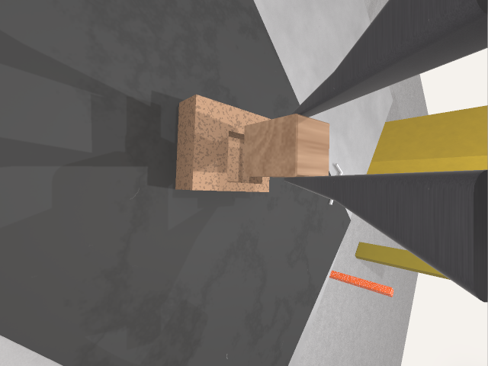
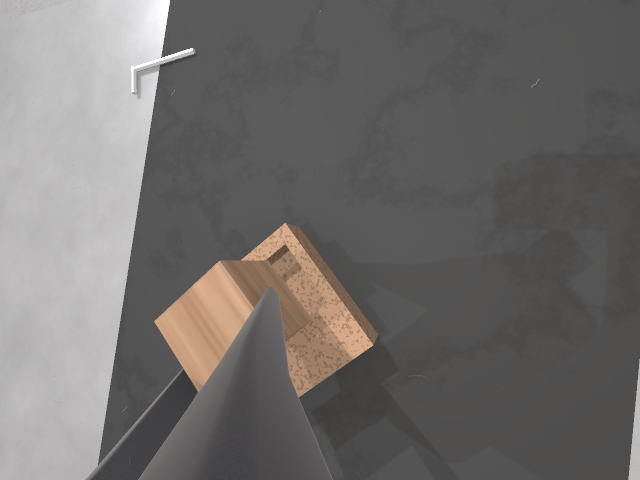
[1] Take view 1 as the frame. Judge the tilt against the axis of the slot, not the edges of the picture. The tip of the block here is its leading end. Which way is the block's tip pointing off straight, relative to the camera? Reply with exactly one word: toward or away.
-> away

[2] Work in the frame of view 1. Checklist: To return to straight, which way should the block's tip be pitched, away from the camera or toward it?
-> The tip should be pitched 2° toward the camera.

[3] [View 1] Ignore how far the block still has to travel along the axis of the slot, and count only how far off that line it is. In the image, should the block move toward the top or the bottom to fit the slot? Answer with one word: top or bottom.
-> bottom

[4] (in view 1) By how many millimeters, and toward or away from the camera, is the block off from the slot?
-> 6 mm toward the camera.

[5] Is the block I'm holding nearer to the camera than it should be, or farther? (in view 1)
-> It's nearer than it should be.

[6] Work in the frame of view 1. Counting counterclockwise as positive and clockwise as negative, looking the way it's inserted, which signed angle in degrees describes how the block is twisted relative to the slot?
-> 3°
